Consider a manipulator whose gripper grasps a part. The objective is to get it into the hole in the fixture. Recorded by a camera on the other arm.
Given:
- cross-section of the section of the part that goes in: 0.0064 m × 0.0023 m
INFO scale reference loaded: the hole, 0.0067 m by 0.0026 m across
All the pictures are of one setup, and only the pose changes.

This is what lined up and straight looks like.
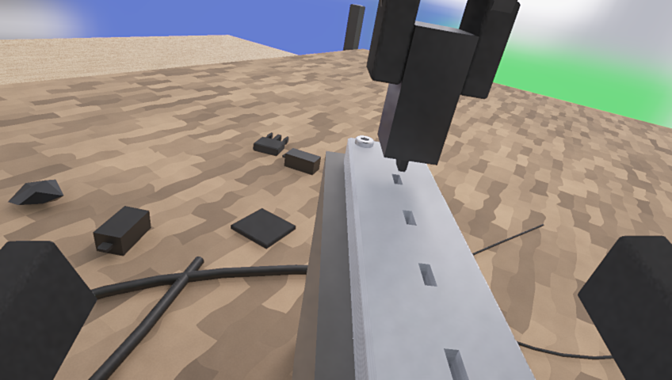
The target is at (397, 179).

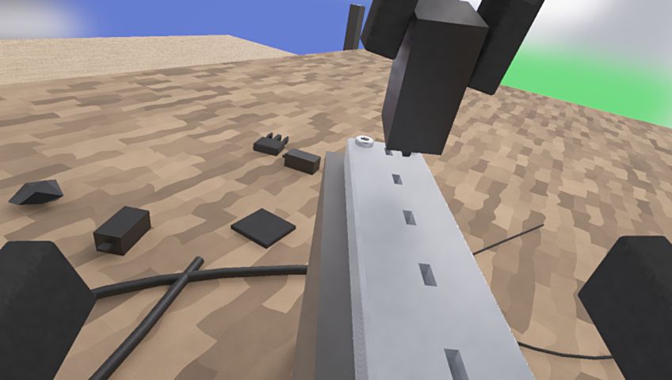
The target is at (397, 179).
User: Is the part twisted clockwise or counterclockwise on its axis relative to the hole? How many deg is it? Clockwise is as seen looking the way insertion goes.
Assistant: 0°
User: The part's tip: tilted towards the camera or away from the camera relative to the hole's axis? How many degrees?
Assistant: away, 14°
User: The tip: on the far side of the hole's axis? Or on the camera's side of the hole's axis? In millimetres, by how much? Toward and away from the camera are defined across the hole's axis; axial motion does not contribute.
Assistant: far side, 0.1 mm
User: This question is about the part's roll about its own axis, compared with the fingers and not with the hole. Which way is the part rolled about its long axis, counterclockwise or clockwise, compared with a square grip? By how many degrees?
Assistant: counterclockwise, 3°
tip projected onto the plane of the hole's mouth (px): (397, 179)
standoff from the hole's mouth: 9.2 mm

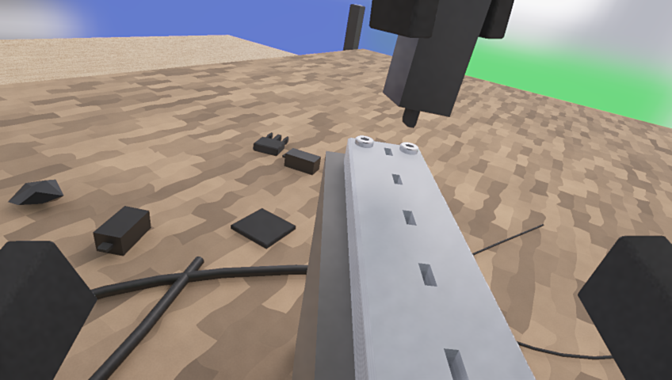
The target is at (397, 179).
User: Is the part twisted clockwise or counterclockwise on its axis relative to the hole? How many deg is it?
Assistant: counterclockwise, 7°
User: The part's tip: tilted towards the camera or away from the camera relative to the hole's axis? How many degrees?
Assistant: towards, 5°
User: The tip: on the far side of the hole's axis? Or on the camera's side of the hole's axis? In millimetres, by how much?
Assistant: far side, 4.8 mm
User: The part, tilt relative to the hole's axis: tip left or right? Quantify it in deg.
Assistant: left, 2°
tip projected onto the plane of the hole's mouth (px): (395, 172)
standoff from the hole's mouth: 15.8 mm

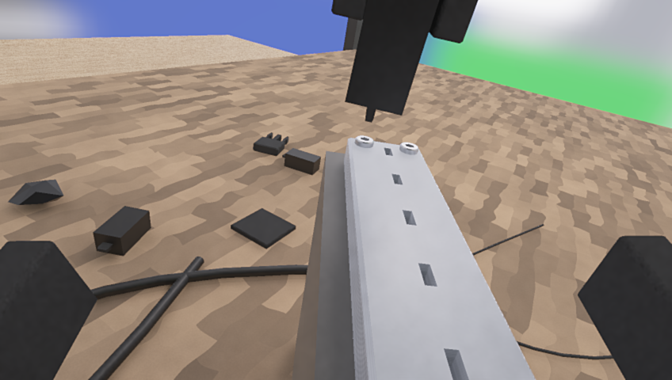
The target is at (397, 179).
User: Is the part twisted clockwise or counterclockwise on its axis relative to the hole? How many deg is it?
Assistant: clockwise, 6°
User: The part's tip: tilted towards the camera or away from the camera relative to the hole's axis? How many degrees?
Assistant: away, 4°
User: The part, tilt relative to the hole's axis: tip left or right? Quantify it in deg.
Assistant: left, 3°
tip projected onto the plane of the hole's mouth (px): (357, 171)
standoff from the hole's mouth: 17.0 mm

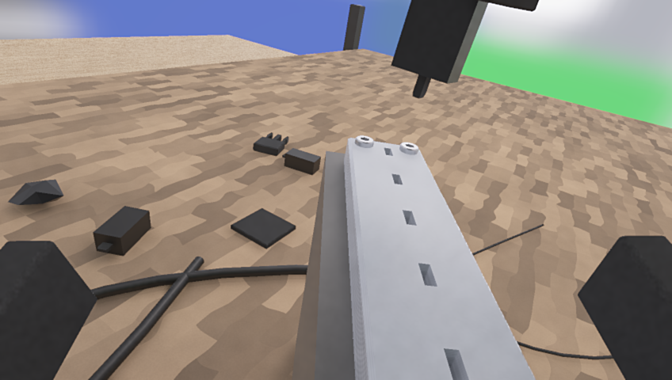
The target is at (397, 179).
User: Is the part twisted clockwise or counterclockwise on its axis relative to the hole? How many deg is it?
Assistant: clockwise, 27°
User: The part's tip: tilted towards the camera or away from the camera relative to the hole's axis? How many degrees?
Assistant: towards, 5°
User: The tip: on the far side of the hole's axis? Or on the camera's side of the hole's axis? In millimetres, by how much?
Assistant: far side, 1.7 mm
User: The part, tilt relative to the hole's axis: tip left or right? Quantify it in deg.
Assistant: left, 5°
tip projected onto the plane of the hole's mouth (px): (396, 176)
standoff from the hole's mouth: 25.0 mm

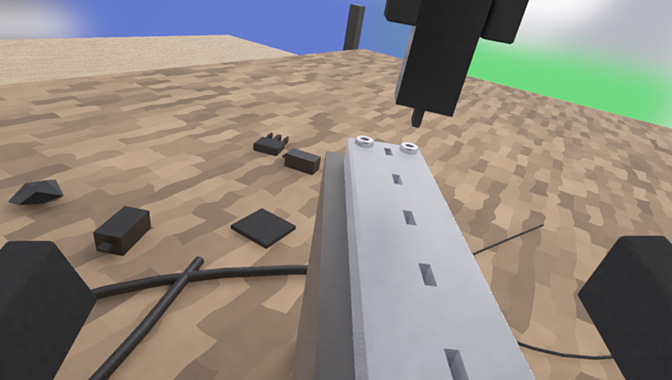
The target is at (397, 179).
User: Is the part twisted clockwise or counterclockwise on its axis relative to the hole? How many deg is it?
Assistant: clockwise, 8°
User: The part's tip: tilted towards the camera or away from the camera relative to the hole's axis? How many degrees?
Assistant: towards, 3°
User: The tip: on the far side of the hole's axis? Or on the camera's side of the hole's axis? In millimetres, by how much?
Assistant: far side, 1.5 mm
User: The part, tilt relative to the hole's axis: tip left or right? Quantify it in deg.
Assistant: left, 1°
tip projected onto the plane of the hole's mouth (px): (400, 177)
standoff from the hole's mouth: 17.3 mm

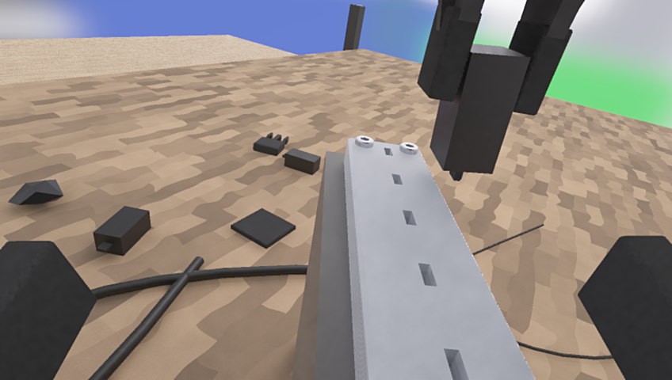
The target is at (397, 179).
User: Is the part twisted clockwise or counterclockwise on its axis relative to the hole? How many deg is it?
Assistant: 0°
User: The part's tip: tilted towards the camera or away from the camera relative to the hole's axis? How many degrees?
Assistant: away, 2°
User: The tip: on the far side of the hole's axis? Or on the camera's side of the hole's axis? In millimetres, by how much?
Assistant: far side, 12.6 mm
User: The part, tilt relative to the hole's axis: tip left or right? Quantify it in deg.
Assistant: right, 4°
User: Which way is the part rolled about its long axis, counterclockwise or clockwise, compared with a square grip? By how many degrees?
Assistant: 0°
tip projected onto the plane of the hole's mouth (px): (453, 178)
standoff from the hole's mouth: 0.6 mm

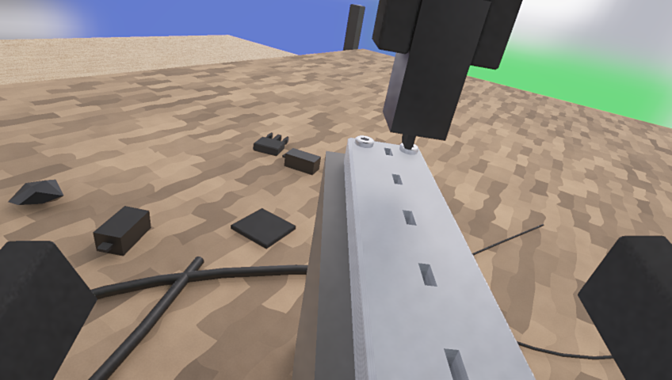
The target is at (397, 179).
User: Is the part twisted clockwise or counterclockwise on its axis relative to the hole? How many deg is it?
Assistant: 0°
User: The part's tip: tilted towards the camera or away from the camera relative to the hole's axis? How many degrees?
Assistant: 0°
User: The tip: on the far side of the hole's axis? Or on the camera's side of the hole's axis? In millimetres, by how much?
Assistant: camera's side, 0.1 mm
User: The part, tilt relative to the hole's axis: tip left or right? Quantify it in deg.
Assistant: 0°
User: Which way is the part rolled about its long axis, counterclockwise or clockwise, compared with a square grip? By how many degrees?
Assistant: 0°
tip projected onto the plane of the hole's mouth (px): (397, 179)
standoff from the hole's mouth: 11.1 mm
